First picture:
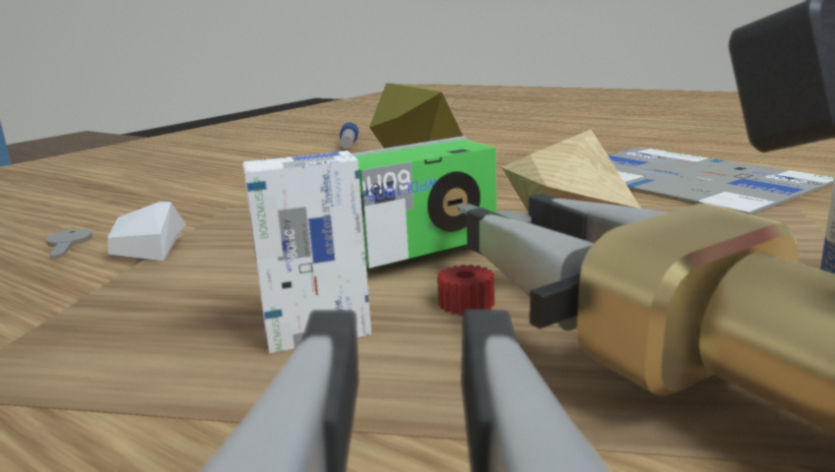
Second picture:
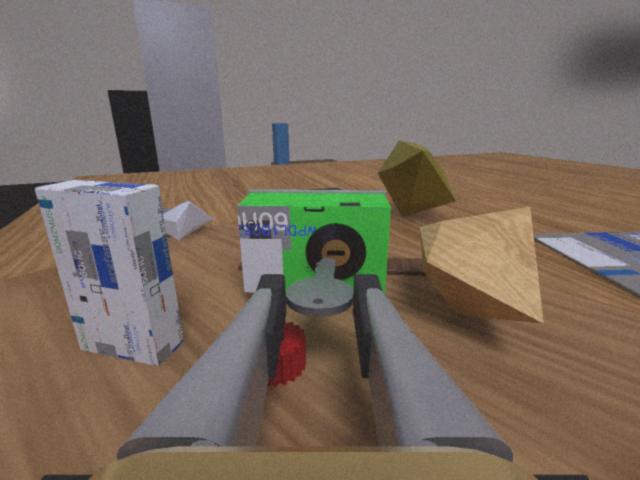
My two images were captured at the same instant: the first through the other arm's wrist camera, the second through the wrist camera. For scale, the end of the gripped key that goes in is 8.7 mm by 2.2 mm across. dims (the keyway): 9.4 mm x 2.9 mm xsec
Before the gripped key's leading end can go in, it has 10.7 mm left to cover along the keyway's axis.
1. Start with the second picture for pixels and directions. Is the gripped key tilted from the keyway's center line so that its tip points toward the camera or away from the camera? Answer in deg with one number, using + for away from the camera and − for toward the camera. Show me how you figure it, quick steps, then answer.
Tip at (326, 259)
50 mm back along its center line: (316, 312)
If it were straight, that would be at (322, 316)
The difference has a component of 3.6 px toward the camera
At about 2.43 px/mm, that's 3.6 / 2.43 = 1.5 mm
Its rear end leans asin(1.5 / 50) = 2° that way, so its tip points away from the camera
Final answer: 2

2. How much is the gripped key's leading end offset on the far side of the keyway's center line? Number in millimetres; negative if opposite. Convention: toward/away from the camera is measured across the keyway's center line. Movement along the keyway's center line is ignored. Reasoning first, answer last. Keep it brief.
The second picture: tip at (326, 259), keyway at (335, 253)
The first picture: tip at (459, 206), keyway at (455, 202)
Let g be the gap along the axis, d the offset away from the second picture's camera, and s the offset to the right in the second picture
s ≈ -4.4 mm
In the second picture it looks 3.4 mm out along the axis: 0.38 g + 0.92 d + 0.03 s = 3.4
In the first picture it looks 2.8 mm out along the axis: 0.58 g + 0.36 d + 0.73 s = 2.8
Solving: g = 10.7 mm, d = -0.6 mm
Final answer: -0.6

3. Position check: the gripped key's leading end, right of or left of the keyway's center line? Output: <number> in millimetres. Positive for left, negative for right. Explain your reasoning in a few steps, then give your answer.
Tip at (326, 259), keyway at (335, 253)
Gap along the axis ≈ 10.7 mm
Pushed straight in, it lands at (327, 251)
Its miss has a component of 8.4 px left
Scale that way ≈ 1.92 px/mm
Offset = 8.4 / 1.92 = 4.4 mm
Final answer: 4.4
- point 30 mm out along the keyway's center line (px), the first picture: (489, 215)
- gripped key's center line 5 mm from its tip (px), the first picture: (464, 208)
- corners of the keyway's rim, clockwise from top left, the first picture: (447, 201), (462, 197), (462, 203), (447, 206)
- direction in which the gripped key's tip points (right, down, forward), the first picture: [-0.46, -0.23, 0.86]
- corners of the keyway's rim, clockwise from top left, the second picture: (326, 250), (344, 250), (344, 255), (326, 255)
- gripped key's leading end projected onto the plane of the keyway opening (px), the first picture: (448, 202)
